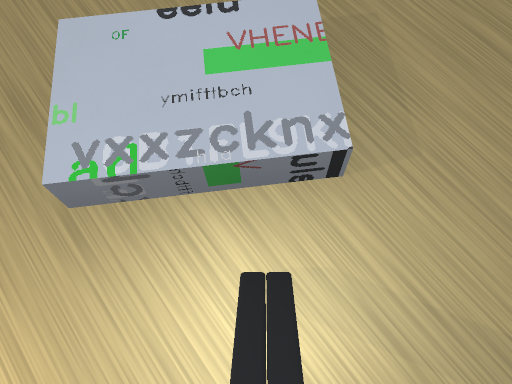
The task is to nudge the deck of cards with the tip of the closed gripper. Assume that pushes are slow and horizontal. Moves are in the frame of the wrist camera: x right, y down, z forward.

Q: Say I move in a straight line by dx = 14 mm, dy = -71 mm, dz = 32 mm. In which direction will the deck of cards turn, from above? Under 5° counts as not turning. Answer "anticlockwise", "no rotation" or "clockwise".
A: anticlockwise
